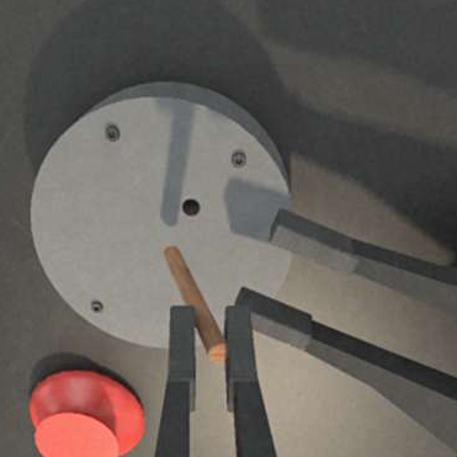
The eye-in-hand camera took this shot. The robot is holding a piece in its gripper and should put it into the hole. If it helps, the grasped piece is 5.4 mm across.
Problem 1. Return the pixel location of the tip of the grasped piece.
[171, 252]

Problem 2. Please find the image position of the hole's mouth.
[191, 207]

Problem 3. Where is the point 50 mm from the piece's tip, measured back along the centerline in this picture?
[212, 339]

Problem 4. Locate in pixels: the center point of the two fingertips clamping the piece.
[209, 322]

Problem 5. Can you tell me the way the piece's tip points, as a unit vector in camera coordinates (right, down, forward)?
[-0.23, -0.56, 0.80]

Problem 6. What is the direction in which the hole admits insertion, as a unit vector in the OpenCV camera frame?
[0.09, -0.57, 0.82]

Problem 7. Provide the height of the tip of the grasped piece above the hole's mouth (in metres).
0.0085 m

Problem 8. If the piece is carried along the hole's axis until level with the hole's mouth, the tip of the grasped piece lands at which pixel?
[174, 241]

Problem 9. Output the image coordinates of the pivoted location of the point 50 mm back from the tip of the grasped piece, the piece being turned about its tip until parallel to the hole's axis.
[146, 341]

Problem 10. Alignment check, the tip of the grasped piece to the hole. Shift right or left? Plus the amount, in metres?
Right, 0.0024 m

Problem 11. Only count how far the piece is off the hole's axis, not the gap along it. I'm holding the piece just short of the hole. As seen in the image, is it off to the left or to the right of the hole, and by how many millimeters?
To the left, 2.4 mm

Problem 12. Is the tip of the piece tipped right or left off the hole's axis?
Left

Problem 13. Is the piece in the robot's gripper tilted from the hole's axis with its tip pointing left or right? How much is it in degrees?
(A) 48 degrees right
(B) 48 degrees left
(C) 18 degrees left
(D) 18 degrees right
C

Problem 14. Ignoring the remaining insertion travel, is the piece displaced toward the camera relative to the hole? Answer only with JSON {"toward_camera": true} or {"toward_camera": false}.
{"toward_camera": false}

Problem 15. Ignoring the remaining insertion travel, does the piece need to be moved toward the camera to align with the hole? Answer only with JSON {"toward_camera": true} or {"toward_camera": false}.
{"toward_camera": true}
